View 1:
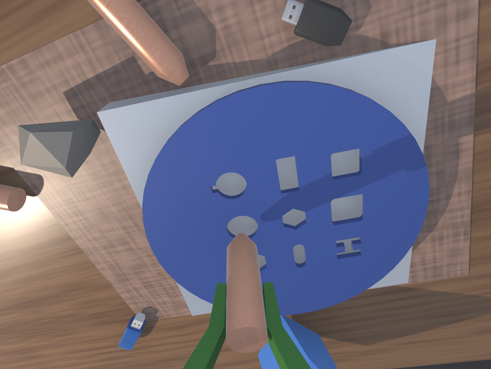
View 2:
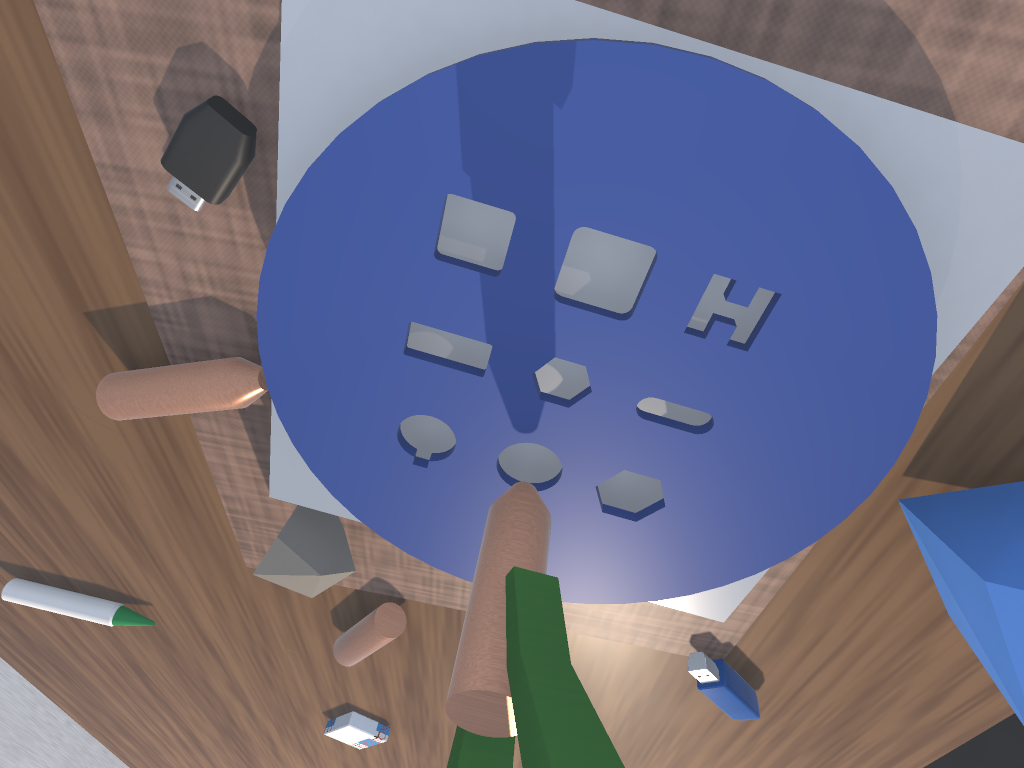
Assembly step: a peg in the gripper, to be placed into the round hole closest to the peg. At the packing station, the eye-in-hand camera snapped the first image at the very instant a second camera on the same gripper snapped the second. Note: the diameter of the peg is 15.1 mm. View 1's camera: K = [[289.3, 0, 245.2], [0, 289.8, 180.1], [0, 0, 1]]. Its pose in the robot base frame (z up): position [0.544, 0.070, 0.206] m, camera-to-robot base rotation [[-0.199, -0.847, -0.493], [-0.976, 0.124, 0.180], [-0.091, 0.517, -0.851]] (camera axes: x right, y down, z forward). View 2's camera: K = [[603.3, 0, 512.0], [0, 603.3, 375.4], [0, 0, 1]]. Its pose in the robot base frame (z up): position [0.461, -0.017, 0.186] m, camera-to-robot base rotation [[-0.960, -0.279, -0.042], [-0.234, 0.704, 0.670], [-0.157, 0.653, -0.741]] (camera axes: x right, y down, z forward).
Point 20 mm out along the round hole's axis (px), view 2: [520, 527]
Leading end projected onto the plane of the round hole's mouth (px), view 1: [241, 228]
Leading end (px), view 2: [524, 491]
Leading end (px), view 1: [241, 237]
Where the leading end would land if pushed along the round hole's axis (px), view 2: [527, 469]
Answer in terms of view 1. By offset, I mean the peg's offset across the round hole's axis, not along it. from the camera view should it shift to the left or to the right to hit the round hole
to the right
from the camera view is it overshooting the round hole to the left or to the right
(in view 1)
to the left
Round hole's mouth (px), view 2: [529, 467]
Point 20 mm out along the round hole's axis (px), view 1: [243, 255]
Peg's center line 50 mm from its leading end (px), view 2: [492, 685]
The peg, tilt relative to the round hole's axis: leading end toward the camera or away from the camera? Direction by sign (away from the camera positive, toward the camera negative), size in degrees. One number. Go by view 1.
+1
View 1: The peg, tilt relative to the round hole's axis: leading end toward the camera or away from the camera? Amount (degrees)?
Away, 1°
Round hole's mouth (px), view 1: [242, 228]
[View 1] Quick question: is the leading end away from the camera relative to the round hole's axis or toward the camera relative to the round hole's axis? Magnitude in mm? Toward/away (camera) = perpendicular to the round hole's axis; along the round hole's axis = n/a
Toward, 0.1 mm
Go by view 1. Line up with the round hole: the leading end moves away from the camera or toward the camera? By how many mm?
Away, 0.1 mm
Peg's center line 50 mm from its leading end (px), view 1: [246, 326]
